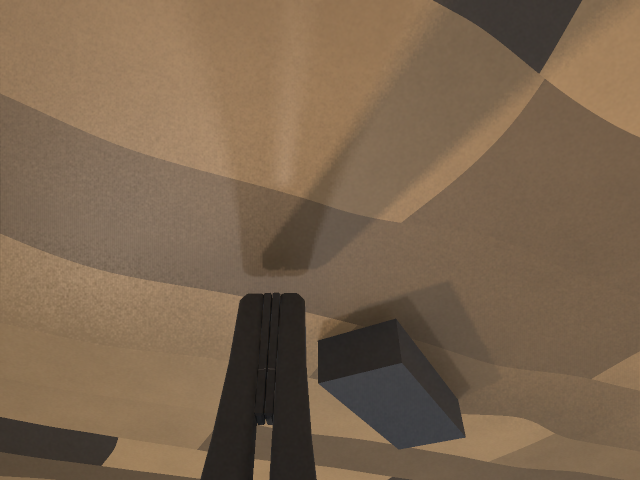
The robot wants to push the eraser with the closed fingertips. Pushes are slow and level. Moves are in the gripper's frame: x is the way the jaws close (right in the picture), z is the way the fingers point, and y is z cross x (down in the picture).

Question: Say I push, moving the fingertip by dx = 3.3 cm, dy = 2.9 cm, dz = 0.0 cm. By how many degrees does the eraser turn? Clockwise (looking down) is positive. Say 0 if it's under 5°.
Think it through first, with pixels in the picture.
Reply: The push goes from [273, 298] to [407, 361].
In the picture, it goes mostly right.
The center of mass is at [397, 392]. Projected to the push's height, it's at [396, 388].
The push's line passes above the center of mass.
Pushing right, above the center of mass, turns it clockwise.
Answer: 20
